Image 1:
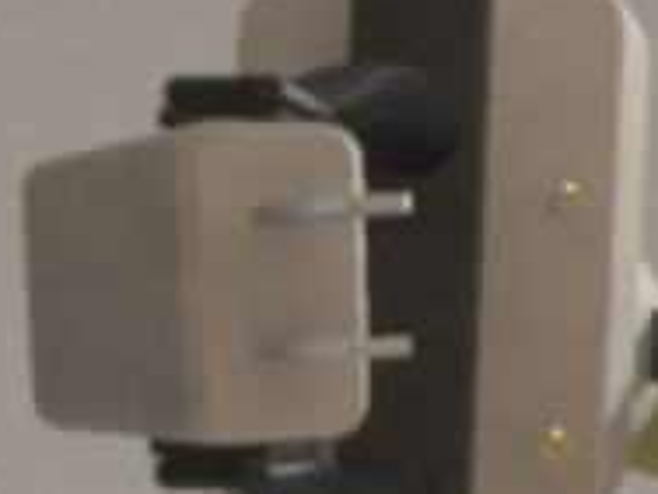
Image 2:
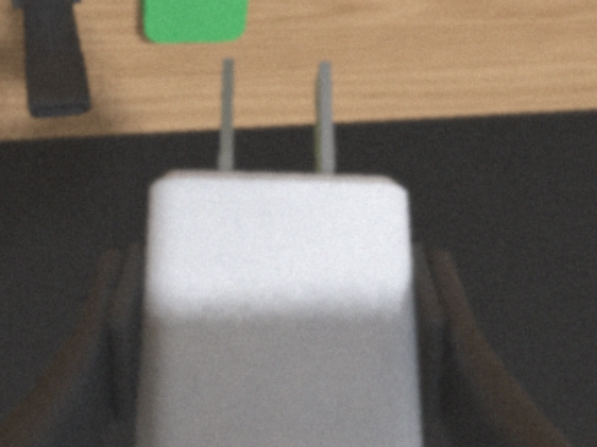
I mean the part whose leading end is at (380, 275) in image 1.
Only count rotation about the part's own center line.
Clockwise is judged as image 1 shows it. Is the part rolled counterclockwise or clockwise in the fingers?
counterclockwise
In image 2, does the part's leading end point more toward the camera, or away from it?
away
